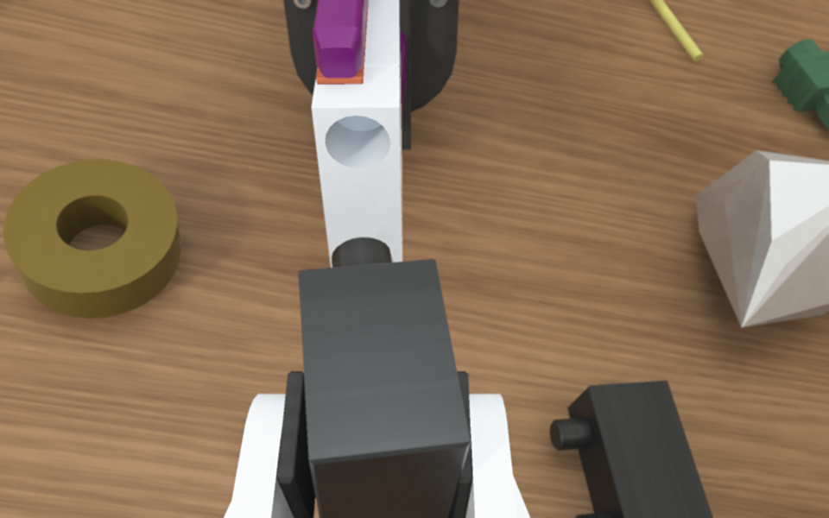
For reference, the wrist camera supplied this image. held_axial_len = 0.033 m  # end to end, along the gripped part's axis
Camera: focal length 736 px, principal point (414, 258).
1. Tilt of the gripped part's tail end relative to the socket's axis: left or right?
right

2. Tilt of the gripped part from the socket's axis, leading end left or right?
left

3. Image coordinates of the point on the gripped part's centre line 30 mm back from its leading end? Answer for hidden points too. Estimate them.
(384, 500)

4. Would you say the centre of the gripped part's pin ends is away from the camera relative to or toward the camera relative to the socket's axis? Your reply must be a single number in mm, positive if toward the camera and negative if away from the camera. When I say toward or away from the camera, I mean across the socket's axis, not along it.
-7.9

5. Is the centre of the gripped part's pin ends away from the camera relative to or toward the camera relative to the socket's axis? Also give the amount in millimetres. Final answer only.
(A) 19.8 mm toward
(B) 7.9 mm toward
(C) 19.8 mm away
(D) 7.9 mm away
D

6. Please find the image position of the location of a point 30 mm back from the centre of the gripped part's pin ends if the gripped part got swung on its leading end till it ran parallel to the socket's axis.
(352, 489)

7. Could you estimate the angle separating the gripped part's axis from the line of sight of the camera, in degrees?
57°

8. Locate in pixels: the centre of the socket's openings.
(362, 207)

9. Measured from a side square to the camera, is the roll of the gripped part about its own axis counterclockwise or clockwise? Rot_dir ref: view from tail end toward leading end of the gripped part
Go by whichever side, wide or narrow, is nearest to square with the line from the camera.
clockwise

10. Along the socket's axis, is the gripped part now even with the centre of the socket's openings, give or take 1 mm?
no

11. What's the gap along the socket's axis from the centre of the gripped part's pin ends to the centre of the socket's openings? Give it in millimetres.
12.2 mm

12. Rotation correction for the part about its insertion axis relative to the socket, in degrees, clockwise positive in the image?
-2

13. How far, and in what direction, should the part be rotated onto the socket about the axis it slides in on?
2 degrees counterclockwise

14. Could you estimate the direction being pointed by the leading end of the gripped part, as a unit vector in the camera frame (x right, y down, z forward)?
[-0.14, -0.80, 0.58]

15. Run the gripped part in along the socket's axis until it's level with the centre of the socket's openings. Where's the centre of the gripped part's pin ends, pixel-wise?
(364, 244)

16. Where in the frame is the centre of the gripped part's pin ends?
(361, 301)

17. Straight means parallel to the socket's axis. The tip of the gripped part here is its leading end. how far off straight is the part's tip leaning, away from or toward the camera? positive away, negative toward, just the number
-7°

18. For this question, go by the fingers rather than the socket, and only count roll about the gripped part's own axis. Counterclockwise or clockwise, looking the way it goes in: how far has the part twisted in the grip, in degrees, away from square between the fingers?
clockwise, 3 degrees

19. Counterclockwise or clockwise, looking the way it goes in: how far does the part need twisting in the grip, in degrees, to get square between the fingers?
counterclockwise, 3 degrees
